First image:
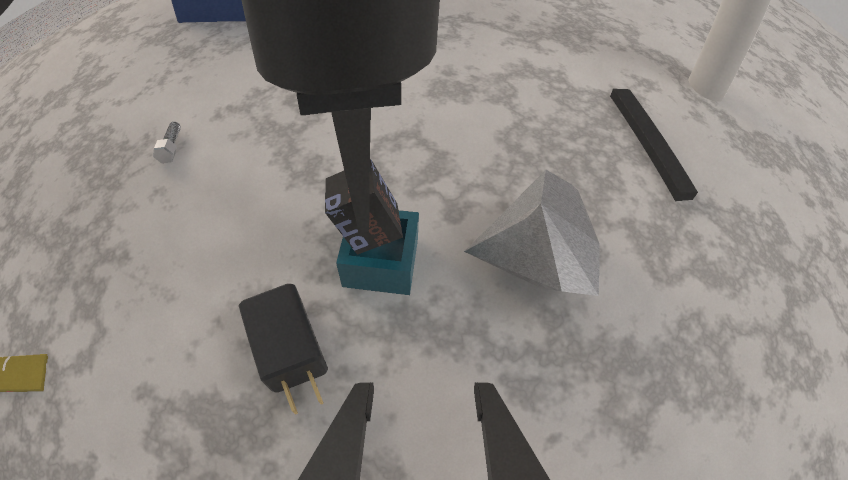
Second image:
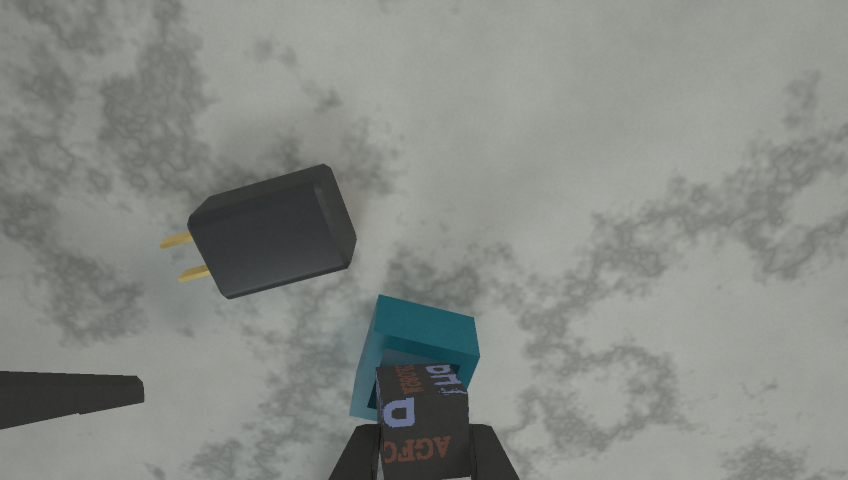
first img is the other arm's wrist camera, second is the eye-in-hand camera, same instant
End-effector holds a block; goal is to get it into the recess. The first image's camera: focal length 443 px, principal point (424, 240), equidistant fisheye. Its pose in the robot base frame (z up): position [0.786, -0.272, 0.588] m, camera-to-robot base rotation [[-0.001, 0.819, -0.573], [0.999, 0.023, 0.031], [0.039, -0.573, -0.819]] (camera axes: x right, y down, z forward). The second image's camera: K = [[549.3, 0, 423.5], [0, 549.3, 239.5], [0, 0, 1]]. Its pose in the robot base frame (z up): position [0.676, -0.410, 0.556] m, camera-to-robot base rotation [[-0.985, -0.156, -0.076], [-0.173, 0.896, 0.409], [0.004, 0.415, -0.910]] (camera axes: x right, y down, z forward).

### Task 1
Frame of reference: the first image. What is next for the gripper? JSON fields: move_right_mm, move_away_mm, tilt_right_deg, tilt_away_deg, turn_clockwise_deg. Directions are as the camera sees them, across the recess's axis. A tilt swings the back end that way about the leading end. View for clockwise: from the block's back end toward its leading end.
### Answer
{"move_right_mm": 0.3, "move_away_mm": -0.1, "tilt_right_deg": 22, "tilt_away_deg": -8, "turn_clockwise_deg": 16}

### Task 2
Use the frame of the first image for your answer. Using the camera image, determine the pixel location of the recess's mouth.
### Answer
(379, 236)

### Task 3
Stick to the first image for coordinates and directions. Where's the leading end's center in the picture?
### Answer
(377, 228)

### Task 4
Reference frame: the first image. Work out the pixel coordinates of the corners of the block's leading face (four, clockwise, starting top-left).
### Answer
(355, 220), (397, 203), (402, 237), (357, 254)

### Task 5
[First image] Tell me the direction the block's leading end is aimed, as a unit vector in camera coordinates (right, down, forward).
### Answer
[0.35, 0.60, 0.72]

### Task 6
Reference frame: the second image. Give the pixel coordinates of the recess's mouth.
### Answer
(412, 386)

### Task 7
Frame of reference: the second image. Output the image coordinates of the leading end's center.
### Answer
(412, 400)

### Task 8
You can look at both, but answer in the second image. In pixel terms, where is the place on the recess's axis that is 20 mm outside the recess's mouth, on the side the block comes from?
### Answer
(411, 429)

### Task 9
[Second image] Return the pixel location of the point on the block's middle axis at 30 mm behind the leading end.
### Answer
(426, 437)

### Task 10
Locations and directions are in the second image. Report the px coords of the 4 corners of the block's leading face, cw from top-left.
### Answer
(375, 367), (447, 362), (449, 432), (377, 438)

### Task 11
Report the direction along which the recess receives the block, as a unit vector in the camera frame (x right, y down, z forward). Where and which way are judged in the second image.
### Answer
[0.00, -0.42, 0.91]

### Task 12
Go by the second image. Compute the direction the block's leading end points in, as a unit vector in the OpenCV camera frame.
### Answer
[-0.15, -0.05, 0.99]

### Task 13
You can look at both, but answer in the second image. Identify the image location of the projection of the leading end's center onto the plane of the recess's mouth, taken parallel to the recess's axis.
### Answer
(412, 386)

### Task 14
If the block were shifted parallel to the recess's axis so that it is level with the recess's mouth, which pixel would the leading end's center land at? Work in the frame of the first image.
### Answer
(378, 236)

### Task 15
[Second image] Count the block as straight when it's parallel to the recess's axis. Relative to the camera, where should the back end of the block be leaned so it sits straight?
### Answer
Away from the camera

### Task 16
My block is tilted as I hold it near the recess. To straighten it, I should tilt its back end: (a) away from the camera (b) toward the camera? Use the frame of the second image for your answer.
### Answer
a
